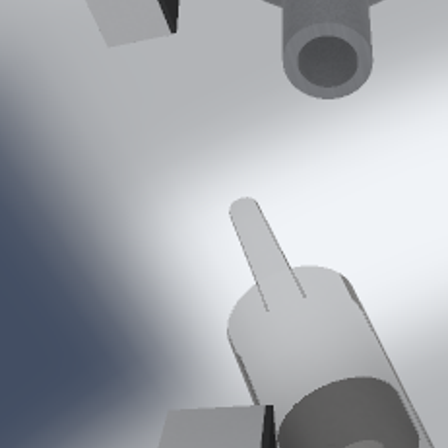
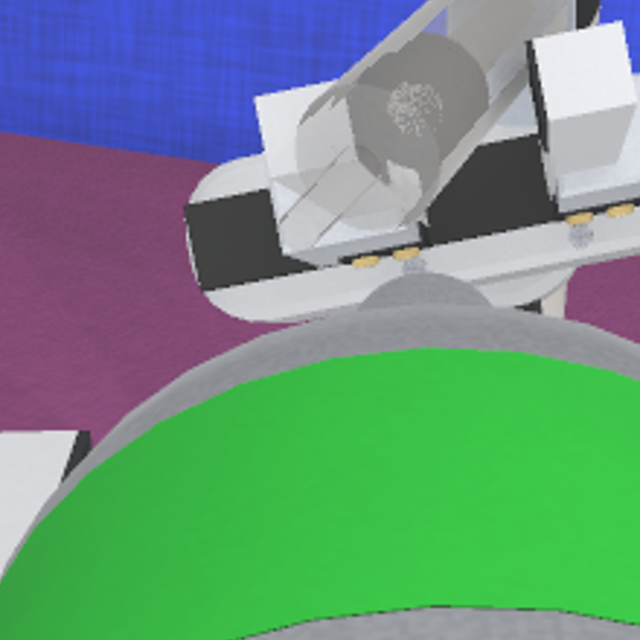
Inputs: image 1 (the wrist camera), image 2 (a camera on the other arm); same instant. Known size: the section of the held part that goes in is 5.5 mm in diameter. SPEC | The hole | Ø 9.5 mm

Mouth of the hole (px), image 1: (327, 62)
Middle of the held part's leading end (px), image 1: (243, 209)
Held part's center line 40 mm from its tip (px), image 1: (336, 414)
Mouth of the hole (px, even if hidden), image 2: (425, 344)
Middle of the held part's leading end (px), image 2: (297, 231)
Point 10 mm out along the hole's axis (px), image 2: (424, 300)
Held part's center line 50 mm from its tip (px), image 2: (434, 88)
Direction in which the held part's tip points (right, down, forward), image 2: [-0.27, 0.48, -0.84]
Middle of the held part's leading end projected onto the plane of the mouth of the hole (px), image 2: (280, 350)
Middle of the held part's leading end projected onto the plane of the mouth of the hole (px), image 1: (247, 77)

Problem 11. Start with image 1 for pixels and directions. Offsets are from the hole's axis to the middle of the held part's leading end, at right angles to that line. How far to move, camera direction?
3.3 mm toward the camera.

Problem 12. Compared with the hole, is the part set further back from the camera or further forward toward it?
Further back

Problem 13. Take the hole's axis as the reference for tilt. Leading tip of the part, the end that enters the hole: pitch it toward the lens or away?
Toward the lens

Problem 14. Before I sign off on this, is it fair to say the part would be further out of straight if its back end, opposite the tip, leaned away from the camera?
No

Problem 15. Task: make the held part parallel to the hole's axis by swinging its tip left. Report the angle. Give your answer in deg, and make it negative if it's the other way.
-17

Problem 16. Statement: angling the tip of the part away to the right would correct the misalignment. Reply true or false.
true
